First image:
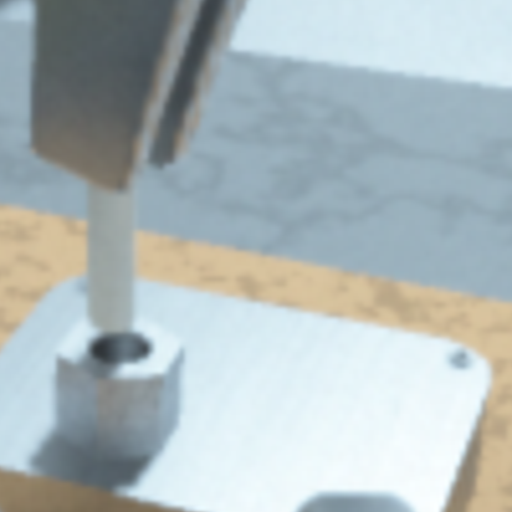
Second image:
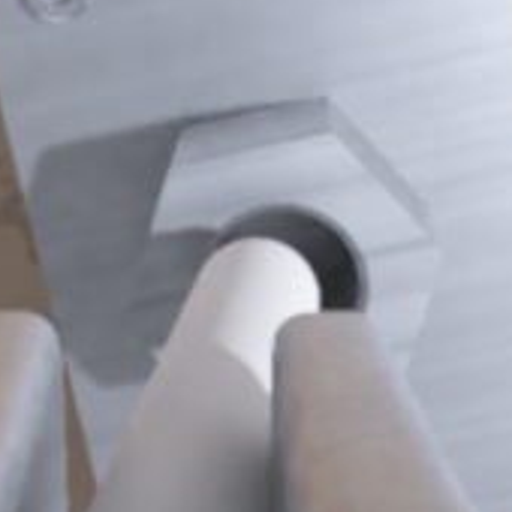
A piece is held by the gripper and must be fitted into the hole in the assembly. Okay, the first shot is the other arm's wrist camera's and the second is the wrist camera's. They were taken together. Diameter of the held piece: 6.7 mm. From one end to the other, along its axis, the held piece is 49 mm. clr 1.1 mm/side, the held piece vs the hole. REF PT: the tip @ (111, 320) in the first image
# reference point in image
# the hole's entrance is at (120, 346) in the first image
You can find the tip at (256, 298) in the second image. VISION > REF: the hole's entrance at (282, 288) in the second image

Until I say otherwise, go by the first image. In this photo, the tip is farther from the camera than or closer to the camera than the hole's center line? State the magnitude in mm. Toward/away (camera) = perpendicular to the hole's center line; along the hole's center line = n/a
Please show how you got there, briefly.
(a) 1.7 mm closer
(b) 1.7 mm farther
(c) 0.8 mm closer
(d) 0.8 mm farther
The first image: tip at (111, 320), hole at (120, 346)
The second image: tip at (256, 298), hole at (282, 288)
Let g be the gap along the axis, d the offset away from the first image's camera, and s the offset to the right in the first image
s ≈ -1.3 mm
In the first image it looks 3.8 mm out along the axis: 0.86 g + 0.51 d = 3.8
In the second image it looks -1.4 mm across the axis (right is positive): 0.85 d + 0.53 s = -1.4
Solving: g = 4.9 mm, d = -0.8 mm
So: c
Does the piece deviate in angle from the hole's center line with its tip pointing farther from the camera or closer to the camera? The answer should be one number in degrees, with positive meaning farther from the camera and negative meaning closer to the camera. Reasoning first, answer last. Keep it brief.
Tip at (111, 320)
20 mm back along its center line: (111, 200)
If it were straight, that would be at (115, 195)
The difference has a component of 4.8 px closer to the camera
At about 3.27 px/mm, that's 4.8 / 3.27 = 1.5 mm
Its back end leans asin(1.5 / 20) = 4° that way, so its tip points farther from the camera
So: 4
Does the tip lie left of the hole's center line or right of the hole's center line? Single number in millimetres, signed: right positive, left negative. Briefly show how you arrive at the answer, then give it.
Tip at (111, 320), hole at (120, 346)
Gap along the axis ≈ 4.9 mm
Pushed straight in, it lands at (110, 349)
Its miss has a component of 9.2 px left
Scale that way ≈ 6.95 px/mm
Offset = 9.2 / 6.95 = 1.3 mm
So: -1.3
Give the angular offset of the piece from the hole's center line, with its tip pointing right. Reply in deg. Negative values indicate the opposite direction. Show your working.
Tip at (111, 320)
20 mm back along its center line: (111, 200)
If it were straight, that would be at (115, 195)
The difference has a component of 4.1 px left
At about 7.26 px/mm, that's 4.1 / 7.26 = 0.6 mm
Its back end leans asin(0.6 / 20) = 2° that way, so its tip points right
So: 2
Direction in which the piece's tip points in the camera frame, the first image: [-0.02, 0.85, 0.53]
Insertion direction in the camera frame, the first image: [-0.05, 0.89, 0.46]
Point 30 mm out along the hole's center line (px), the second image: (282, 479)
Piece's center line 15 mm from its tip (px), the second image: (226, 388)
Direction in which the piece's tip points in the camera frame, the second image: [0.11, -0.15, 0.98]
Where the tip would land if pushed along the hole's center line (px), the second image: (257, 276)
